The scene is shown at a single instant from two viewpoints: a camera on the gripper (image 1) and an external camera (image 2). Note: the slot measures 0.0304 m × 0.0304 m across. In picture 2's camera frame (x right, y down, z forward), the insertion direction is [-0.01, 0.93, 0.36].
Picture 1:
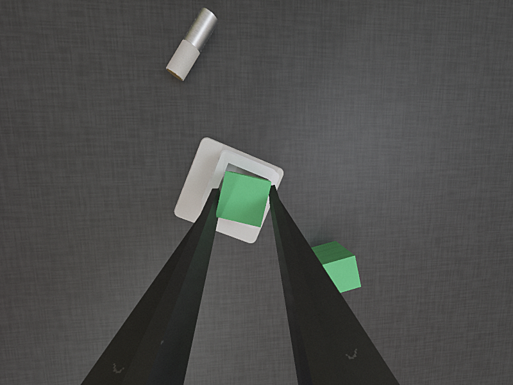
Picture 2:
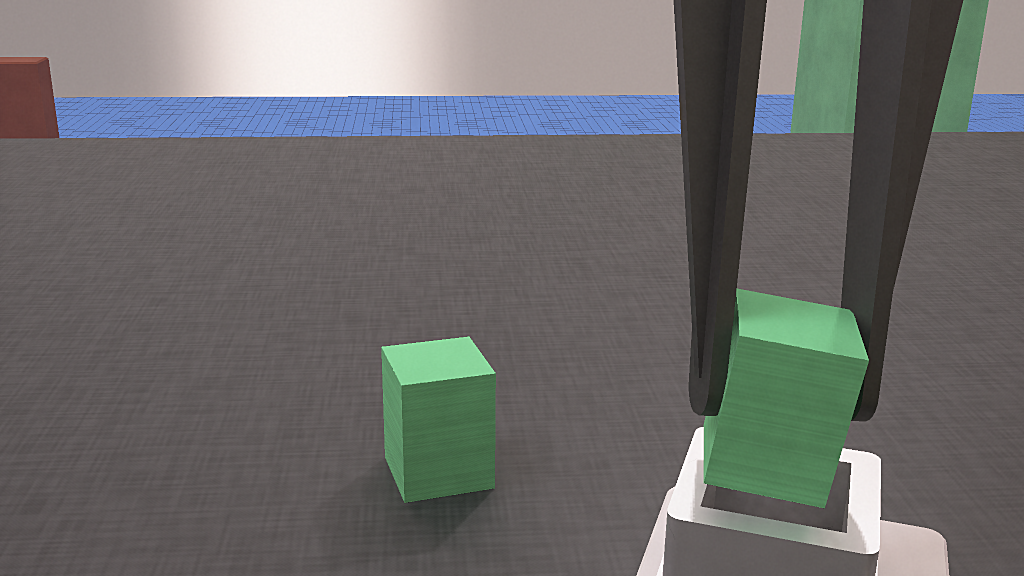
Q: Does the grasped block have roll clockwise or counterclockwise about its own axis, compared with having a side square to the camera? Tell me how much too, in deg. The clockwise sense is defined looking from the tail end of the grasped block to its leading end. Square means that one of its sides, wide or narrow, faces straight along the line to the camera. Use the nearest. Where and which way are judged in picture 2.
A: Counterclockwise, 10°
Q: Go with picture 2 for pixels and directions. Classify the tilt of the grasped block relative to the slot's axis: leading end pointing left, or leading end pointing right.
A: Left
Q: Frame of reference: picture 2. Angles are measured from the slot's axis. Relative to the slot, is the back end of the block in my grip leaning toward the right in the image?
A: Yes
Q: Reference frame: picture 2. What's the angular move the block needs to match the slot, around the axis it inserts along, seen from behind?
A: 9 degrees clockwise
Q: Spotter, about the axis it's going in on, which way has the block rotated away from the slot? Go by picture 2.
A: Counterclockwise
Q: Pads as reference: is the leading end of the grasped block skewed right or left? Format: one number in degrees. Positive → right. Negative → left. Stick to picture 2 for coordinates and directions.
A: -1
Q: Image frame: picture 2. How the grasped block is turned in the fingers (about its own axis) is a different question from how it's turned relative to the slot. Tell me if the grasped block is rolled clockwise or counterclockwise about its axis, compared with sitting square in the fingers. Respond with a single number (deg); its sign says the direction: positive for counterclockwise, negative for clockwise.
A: -17
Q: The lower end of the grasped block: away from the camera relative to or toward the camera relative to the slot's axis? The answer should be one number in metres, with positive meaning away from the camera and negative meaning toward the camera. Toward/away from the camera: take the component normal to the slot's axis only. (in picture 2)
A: 0.0001
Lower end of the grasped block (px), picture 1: x=246, y=194
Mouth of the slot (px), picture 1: x=240, y=191
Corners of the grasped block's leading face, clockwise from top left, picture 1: x=232, y=171, x=269, y=180, x=260, y=216, x=224, y=207
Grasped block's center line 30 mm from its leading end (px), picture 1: x=243, y=198
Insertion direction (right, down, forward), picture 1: [-0.10, -0.12, 0.99]
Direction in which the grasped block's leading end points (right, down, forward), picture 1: [0.02, -0.08, 1.00]
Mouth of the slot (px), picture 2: x=778, y=483
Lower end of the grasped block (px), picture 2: x=760, y=464
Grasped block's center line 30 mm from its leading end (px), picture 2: x=792, y=345
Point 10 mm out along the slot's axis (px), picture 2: x=783, y=444
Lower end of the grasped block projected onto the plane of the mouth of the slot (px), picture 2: x=759, y=480
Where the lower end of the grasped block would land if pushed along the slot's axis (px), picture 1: x=246, y=193
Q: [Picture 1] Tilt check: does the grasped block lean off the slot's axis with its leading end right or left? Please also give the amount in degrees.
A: Right, 7°
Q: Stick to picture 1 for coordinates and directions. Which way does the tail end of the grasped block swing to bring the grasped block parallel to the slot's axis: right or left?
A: Right
